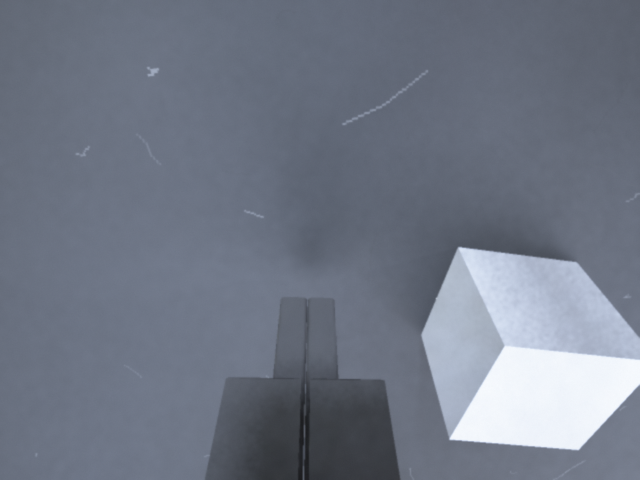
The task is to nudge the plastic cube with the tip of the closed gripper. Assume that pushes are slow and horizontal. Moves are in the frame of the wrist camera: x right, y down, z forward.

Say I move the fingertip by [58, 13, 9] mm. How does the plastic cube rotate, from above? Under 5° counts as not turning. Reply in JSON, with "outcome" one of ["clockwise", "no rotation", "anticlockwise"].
{"outcome": "anticlockwise"}

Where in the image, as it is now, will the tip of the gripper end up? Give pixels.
[476, 342]

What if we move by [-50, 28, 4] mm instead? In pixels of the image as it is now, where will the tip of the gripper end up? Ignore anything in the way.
[155, 392]
